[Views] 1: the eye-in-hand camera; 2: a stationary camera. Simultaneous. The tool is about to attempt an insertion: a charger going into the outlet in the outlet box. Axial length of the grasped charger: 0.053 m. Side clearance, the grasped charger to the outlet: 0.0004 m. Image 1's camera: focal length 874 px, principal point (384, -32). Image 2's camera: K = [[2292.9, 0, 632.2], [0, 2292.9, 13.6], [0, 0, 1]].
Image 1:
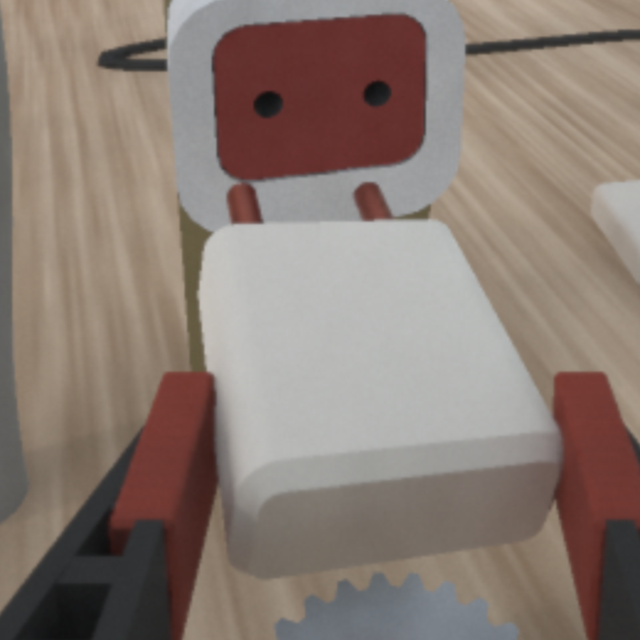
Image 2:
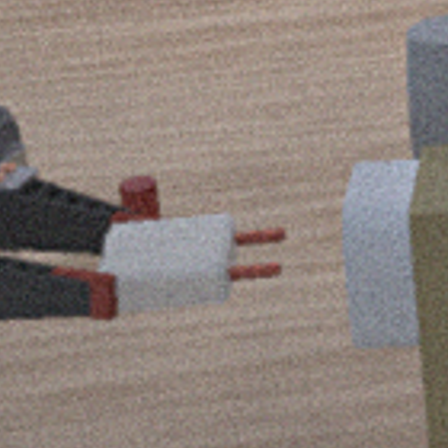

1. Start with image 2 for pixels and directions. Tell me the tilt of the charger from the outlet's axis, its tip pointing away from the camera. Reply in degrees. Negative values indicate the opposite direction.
1
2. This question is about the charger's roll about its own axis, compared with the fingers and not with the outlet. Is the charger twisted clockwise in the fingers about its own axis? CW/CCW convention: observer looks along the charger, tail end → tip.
yes
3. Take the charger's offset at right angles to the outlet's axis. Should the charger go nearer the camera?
Yes
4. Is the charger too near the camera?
No
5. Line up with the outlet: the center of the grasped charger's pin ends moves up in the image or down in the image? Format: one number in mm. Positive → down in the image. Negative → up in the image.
-0.5
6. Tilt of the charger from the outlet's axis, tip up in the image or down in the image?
up
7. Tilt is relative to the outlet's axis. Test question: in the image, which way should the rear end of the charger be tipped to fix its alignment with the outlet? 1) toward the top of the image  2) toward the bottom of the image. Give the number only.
1
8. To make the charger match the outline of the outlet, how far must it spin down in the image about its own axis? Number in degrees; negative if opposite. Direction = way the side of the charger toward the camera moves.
-9
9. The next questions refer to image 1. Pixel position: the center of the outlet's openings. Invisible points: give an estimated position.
(323, 99)
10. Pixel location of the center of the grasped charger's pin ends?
(305, 192)
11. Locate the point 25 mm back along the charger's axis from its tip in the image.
(342, 309)
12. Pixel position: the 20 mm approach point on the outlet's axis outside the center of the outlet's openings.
(345, 157)
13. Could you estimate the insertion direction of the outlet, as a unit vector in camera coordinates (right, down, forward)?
[-0.23, -0.31, 0.92]
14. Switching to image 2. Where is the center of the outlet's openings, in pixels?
(355, 246)
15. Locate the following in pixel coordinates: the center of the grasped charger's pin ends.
(283, 251)
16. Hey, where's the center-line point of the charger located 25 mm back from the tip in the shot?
(199, 260)
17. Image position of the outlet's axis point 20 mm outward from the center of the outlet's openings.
(287, 249)
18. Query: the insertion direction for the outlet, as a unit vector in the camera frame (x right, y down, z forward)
[1.00, -0.05, -0.01]
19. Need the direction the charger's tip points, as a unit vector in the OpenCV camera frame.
[0.99, -0.10, 0.01]
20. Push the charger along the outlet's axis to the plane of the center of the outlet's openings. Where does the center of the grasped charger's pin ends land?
(358, 247)
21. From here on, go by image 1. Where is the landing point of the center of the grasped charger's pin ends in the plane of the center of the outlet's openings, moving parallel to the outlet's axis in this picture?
(285, 121)
